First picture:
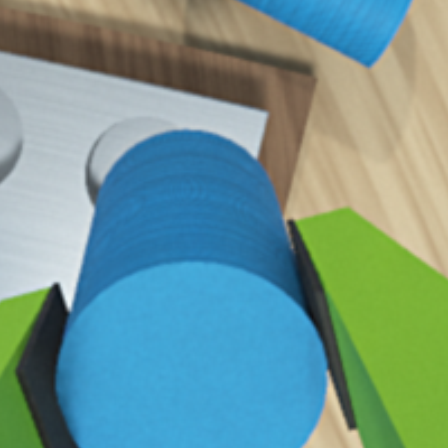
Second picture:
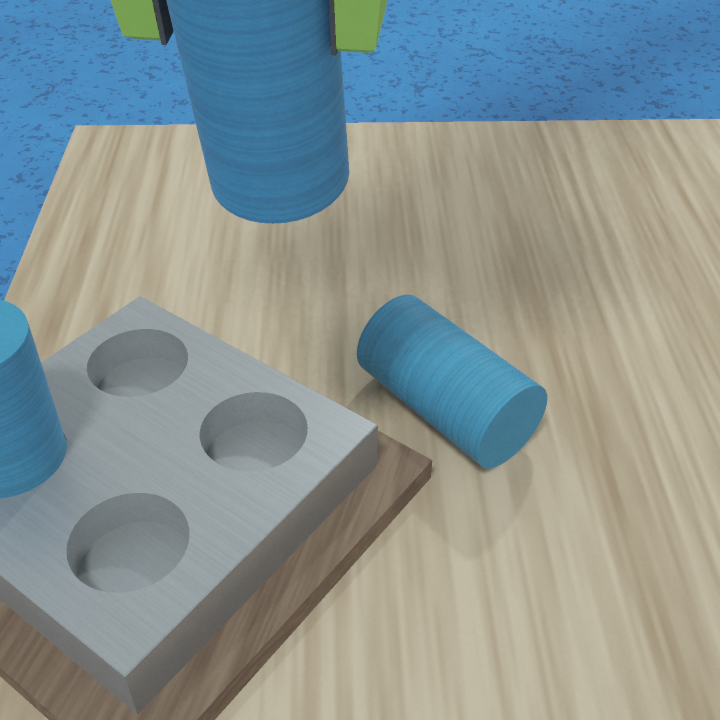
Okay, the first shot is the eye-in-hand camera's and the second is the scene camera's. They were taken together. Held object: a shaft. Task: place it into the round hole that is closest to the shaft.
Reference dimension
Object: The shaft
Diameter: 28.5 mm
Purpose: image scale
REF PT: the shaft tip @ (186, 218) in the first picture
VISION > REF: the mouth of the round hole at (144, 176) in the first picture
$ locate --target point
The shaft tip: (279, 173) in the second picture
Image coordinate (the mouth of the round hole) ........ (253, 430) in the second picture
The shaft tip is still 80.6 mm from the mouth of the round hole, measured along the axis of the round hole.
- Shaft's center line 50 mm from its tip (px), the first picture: (191, 375)
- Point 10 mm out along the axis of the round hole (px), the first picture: (141, 180)
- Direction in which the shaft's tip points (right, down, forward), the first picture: [-0.01, -0.38, 0.92]
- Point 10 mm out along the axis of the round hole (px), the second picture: (250, 403)
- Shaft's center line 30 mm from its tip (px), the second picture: (260, 45)
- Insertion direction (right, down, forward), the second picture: [0.00, 0.73, 0.68]
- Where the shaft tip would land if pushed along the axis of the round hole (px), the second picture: (296, 439)
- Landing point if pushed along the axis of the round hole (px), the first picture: (194, 170)
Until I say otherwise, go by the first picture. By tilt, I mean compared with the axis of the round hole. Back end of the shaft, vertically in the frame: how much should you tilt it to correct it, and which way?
11°, up
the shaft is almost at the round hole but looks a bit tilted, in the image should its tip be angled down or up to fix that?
its tip should be angled down.
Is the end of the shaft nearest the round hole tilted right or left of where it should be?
left
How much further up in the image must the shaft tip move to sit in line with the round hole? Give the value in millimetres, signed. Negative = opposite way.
-1.6
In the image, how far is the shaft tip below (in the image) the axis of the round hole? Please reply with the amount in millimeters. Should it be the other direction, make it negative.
-1.6
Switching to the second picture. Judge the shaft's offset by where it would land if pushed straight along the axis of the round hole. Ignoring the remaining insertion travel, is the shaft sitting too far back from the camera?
No.
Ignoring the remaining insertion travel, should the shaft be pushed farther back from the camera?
Yes.
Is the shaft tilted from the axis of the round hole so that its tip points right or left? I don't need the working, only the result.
Right
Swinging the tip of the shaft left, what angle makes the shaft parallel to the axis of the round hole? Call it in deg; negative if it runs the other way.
4
